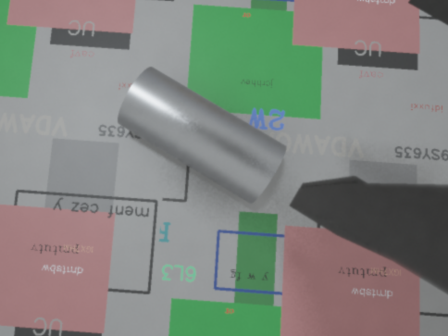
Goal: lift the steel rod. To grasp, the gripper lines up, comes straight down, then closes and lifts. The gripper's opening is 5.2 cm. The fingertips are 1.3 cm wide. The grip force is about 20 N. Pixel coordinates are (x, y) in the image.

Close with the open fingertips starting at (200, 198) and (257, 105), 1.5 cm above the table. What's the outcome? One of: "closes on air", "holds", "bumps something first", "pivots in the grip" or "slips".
holds
